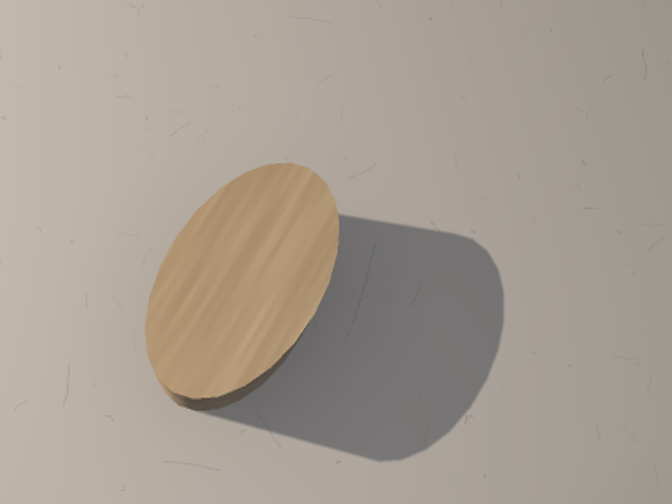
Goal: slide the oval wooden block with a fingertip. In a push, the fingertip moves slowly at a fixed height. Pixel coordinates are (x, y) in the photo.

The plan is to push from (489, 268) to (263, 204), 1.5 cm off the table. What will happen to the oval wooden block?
It slides, and turns counterclockwise by about 45° (seen from above).
